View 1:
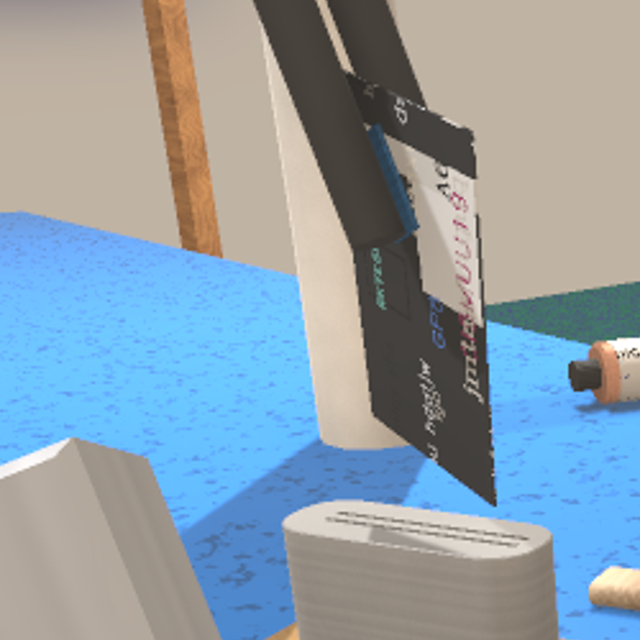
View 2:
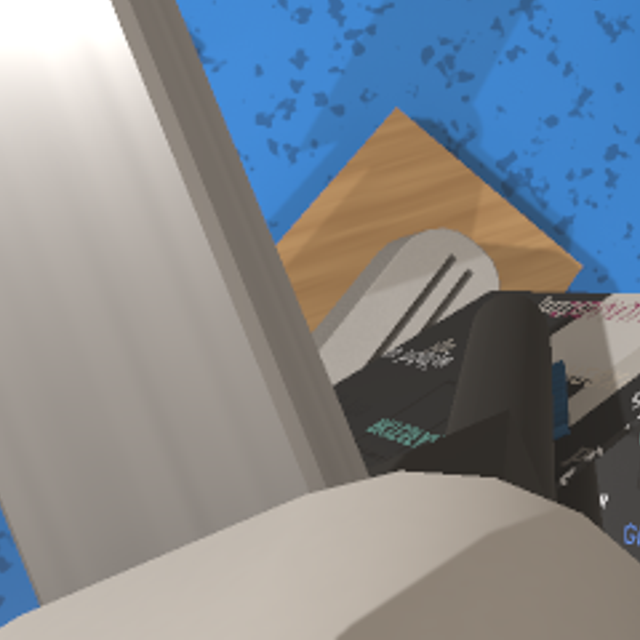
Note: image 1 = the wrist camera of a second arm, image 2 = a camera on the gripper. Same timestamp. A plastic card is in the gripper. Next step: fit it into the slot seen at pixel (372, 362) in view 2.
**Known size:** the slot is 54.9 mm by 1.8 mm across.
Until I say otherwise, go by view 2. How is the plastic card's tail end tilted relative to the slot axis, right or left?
Right
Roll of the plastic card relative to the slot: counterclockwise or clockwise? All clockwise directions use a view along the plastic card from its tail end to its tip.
Clockwise
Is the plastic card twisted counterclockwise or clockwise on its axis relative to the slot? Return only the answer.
Clockwise
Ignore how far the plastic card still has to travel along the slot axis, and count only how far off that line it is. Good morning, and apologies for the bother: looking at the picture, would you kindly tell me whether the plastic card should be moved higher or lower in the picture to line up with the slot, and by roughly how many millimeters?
Lower, by 2 mm
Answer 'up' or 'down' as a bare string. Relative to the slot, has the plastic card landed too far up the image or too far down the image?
up
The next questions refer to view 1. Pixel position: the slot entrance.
(430, 525)
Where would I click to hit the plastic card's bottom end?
(431, 459)
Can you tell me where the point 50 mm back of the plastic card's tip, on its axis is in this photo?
(413, 263)
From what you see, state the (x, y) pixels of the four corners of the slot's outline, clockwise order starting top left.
(338, 514), (342, 511), (528, 537), (524, 540)
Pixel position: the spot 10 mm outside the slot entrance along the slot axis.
(426, 486)
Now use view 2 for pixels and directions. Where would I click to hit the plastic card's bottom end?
(381, 358)
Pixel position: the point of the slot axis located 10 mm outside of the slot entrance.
(378, 366)
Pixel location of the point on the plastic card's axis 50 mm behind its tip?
(506, 382)
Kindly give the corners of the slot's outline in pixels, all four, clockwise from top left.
(449, 255), (455, 261), (286, 481), (279, 475)
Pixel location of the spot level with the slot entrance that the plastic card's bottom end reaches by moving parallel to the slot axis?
(370, 352)
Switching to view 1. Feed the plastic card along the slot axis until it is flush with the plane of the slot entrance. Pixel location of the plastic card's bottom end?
(438, 524)
